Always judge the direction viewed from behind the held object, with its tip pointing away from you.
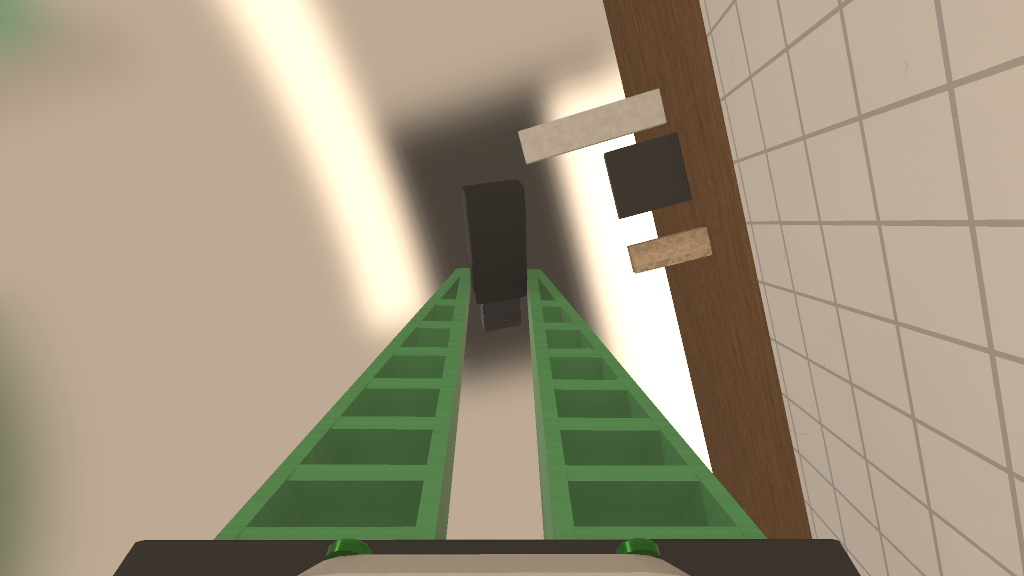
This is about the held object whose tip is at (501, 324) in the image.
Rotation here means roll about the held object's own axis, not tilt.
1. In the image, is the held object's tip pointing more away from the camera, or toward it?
Away
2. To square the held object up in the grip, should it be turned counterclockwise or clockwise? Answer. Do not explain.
Clockwise
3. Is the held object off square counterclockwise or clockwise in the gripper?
Counterclockwise
